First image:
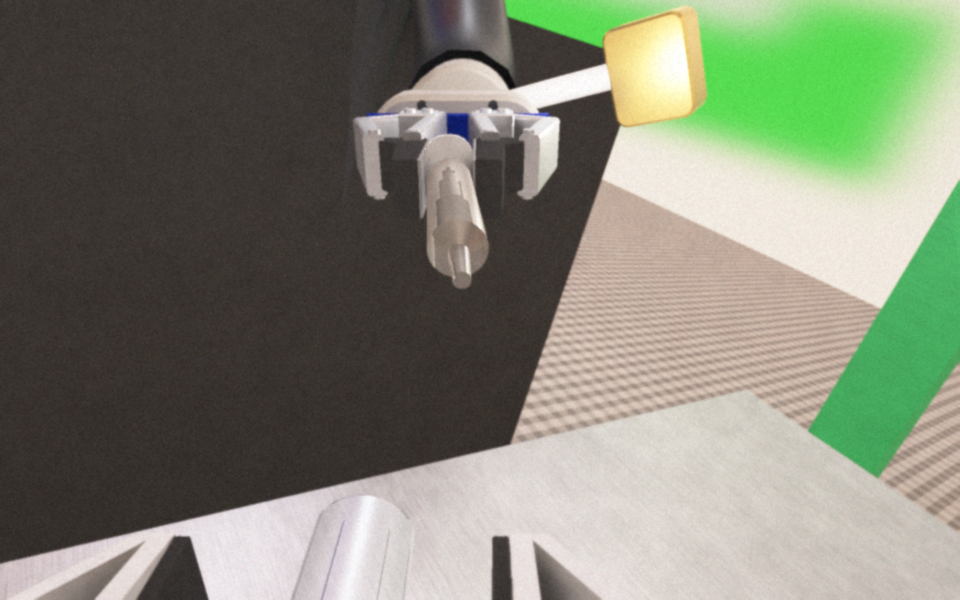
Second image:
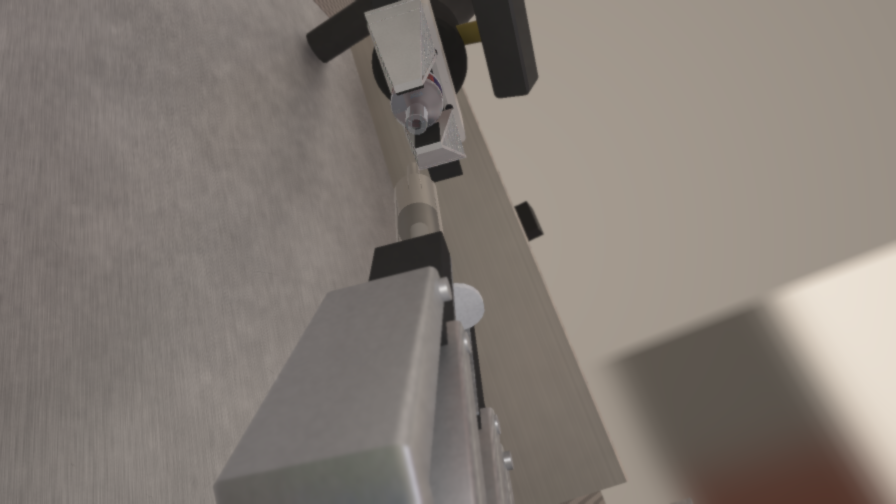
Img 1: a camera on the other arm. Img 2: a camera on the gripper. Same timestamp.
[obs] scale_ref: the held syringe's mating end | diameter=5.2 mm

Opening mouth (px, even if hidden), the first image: (365, 530)
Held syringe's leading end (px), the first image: (461, 280)
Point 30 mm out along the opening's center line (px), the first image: (399, 383)
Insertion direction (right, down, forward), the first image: [0.00, 0.42, -0.91]
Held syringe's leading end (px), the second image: (412, 167)
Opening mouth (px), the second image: (416, 124)
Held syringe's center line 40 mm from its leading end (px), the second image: (419, 228)
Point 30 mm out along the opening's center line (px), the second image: (415, 149)
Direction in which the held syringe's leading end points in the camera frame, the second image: [-0.10, -0.61, 0.79]
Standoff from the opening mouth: 67 mm
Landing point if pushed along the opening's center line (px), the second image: (415, 106)
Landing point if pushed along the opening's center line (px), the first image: (444, 515)
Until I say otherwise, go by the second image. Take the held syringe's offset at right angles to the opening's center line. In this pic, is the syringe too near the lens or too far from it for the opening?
Too near
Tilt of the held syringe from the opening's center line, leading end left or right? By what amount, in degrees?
Left, 4°
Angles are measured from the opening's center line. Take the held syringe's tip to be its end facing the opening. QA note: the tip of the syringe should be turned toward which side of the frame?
Right
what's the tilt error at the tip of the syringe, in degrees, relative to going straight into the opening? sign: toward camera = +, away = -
+4°
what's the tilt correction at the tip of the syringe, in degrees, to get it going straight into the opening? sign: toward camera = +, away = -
-4°
